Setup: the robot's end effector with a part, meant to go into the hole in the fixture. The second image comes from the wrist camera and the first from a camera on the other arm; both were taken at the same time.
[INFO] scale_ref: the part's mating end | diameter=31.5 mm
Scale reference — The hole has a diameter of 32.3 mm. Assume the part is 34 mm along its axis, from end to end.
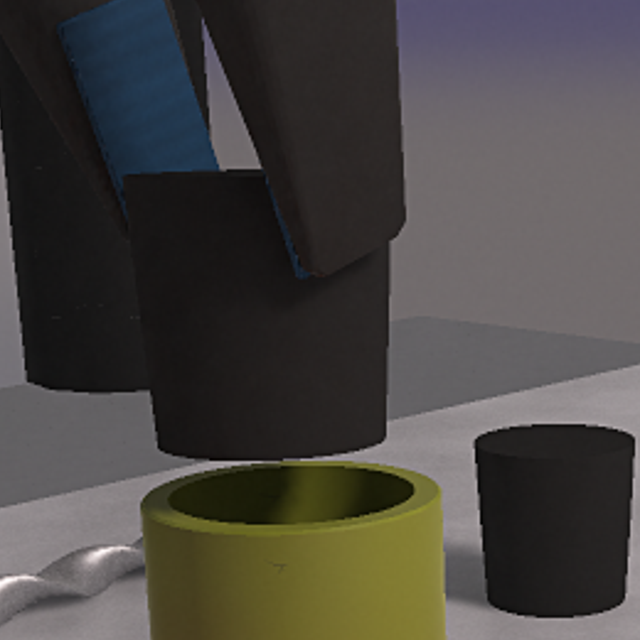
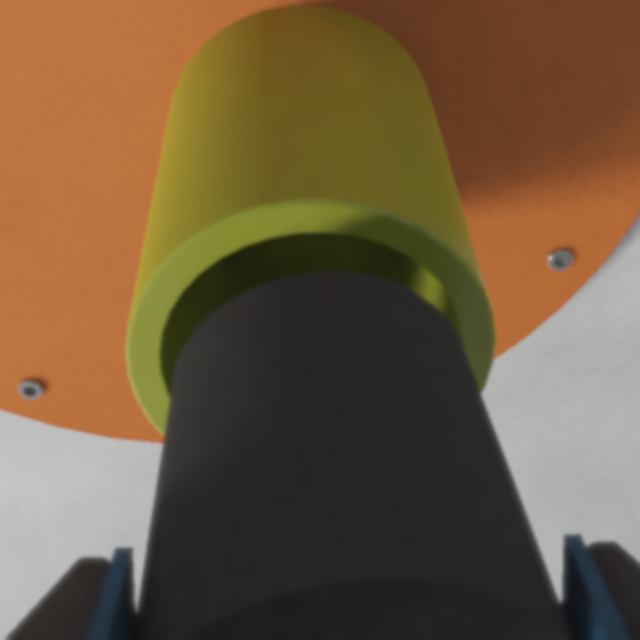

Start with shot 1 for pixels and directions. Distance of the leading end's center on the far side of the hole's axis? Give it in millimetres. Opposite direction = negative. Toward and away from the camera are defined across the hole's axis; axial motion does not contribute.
-0.8
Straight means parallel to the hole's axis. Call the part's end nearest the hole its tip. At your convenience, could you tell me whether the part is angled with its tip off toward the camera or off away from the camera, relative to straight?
Toward
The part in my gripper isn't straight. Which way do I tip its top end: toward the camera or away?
Toward the camera.
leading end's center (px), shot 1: (272, 441)
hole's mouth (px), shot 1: (292, 493)
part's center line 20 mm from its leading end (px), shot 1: (264, 285)
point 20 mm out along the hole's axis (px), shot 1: (284, 342)
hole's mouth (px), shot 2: (313, 358)
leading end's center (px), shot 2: (321, 390)
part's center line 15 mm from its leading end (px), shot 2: (334, 514)
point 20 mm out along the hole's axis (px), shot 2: (320, 508)
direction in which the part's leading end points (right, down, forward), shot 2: [-0.10, -0.49, 0.86]
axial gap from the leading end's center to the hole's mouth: 7.3 mm
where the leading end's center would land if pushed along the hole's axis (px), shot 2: (319, 342)
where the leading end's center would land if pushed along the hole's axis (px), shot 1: (275, 495)
